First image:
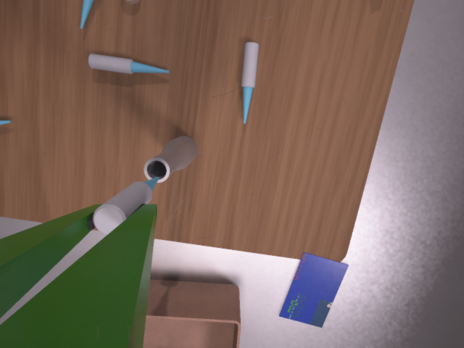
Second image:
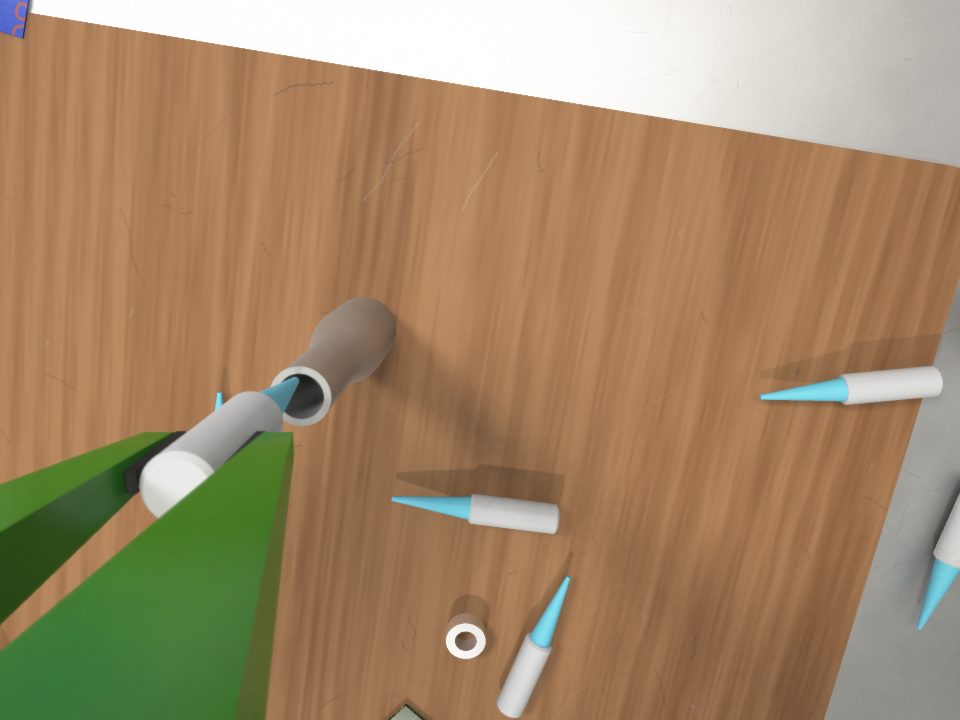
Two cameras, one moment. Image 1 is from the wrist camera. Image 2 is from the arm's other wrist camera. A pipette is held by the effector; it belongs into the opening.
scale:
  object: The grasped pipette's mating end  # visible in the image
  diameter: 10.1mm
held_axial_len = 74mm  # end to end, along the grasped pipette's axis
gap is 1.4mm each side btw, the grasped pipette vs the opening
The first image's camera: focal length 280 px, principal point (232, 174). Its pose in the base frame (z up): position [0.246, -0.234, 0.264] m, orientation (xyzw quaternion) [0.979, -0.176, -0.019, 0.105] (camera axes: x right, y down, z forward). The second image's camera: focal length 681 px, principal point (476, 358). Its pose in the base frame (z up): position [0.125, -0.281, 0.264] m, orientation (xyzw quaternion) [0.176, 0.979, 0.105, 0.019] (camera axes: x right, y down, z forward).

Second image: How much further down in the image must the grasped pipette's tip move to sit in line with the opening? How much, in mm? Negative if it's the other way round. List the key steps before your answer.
Leading end at (295, 380), opening at (300, 396)
Gap along the axis ≈ 1.7 mm
Pushed straight in, it lands at (297, 379)
Its miss has a component of 17.5 px up in the image
Scale that way ≈ 3.57 px/mm
Offset = 17.5 / 3.57 = 4.9 mm
So: +4.9
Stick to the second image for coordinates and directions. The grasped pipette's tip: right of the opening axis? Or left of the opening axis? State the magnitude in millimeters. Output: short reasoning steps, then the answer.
Leading end at (295, 380), opening at (300, 396)
Gap along the axis ≈ 1.7 mm
Pushed straight in, it lands at (297, 379)
Its miss has a component of 2.3 px left
Scale that way ≈ 3.69 px/mm
Offset = 2.3 / 3.69 = 0.6 mm
So: 0.6 mm left
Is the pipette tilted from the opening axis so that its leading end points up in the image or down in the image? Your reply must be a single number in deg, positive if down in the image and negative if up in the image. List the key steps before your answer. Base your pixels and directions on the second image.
Leading end at (295, 380)
50 mm back along its center line: (229, 442)
If it were straight, that would be at (229, 442)
The difference has a component of 0.1 px up in the image
At about 4.86 px/mm, that's 0.1 / 4.86 = 0.0 mm
Its rear end leans asin(0.0 / 50) = 0° that way
So: 0
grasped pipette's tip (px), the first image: (157, 178)
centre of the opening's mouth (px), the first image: (156, 170)
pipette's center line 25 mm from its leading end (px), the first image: (145, 188)
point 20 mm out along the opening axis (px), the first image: (147, 177)
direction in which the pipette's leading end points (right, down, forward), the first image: [0.00, -0.21, 0.98]
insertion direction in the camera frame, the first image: [0.00, -0.21, 0.98]
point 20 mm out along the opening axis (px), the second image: (279, 418)
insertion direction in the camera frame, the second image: [0.00, -0.21, 0.98]
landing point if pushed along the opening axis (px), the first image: (158, 177)
